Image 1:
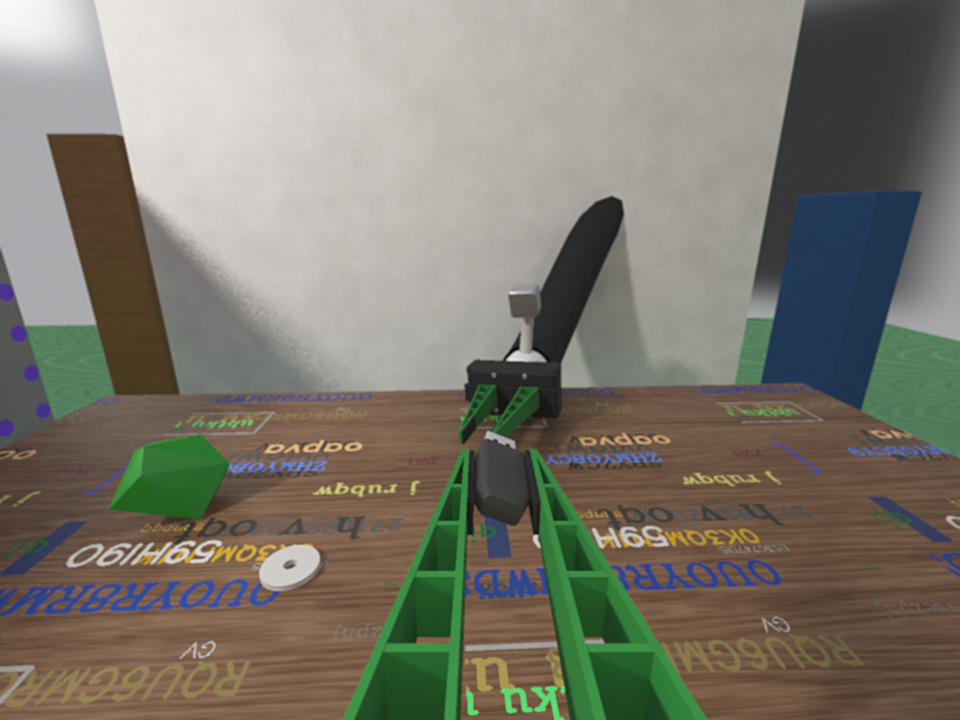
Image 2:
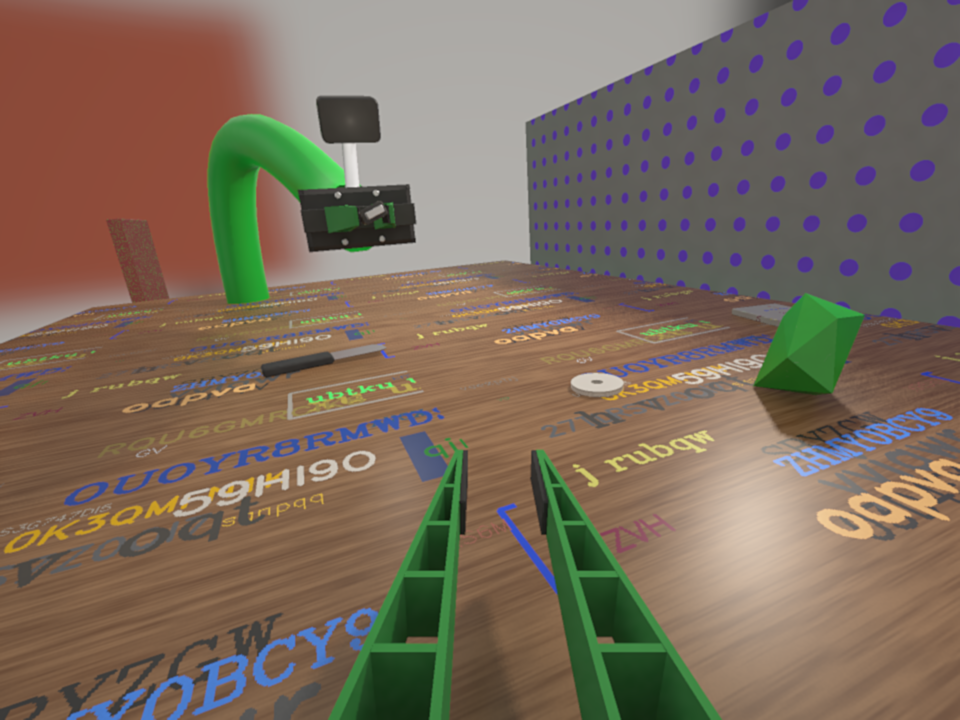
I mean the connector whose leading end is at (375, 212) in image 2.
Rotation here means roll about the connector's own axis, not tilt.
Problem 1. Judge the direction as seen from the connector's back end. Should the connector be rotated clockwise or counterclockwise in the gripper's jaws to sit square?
Counterclockwise
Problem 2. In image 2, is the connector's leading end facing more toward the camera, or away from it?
Toward
